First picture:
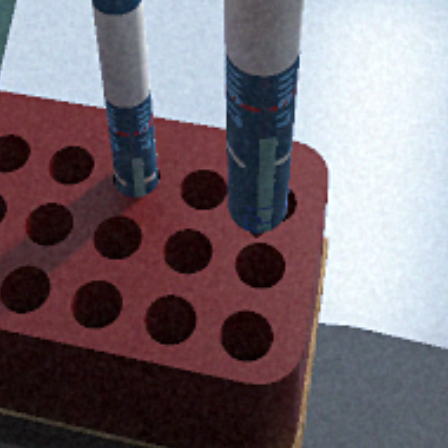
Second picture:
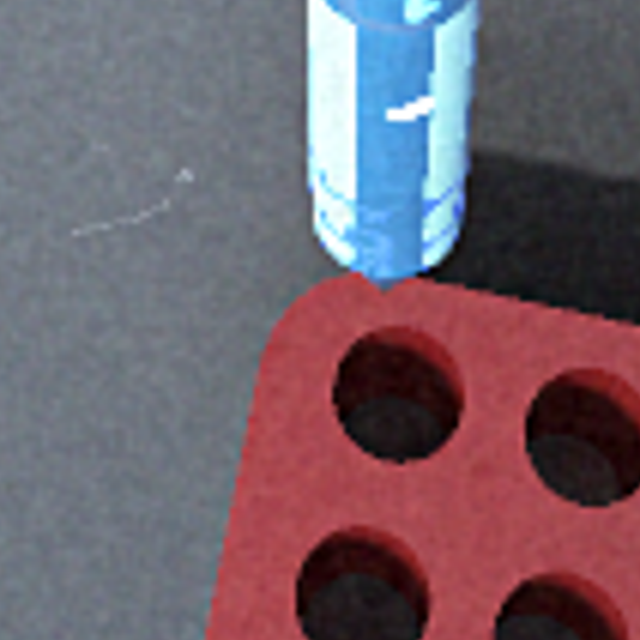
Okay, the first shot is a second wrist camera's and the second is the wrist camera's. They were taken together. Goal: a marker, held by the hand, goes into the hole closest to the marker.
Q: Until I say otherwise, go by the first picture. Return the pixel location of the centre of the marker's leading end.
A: [256, 235]
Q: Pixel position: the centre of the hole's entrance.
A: [246, 335]
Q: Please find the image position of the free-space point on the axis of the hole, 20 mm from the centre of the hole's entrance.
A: [246, 295]
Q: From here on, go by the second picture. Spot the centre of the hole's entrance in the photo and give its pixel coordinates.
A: [398, 393]
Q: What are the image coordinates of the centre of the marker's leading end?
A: [385, 285]
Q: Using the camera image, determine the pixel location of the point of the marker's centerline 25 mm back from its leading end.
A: [388, 167]
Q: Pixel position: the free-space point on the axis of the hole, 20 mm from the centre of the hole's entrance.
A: [402, 358]
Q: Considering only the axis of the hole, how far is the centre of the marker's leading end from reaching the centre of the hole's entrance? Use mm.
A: 48.6 mm
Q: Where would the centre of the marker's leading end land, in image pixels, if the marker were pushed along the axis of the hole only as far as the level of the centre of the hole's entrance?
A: [378, 382]
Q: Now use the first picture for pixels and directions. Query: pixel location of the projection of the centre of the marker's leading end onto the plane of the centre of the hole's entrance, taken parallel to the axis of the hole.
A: [254, 340]
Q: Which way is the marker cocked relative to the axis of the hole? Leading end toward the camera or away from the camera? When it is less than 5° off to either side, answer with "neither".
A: Away
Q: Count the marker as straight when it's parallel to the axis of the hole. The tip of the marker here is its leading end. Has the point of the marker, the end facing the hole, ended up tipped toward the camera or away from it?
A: Away from it
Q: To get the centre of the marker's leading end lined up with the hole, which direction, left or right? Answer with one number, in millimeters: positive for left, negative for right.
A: 2.1
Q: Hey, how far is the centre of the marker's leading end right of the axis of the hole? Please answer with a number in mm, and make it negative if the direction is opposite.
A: 2.1
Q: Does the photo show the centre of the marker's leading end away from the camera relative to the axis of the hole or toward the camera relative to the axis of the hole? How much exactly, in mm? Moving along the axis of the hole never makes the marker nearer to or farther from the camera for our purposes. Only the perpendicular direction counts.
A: 1.1 mm toward
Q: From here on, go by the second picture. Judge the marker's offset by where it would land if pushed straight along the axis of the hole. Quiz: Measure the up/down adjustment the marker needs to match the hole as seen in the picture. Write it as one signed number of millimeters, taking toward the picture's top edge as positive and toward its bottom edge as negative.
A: -1.2 mm
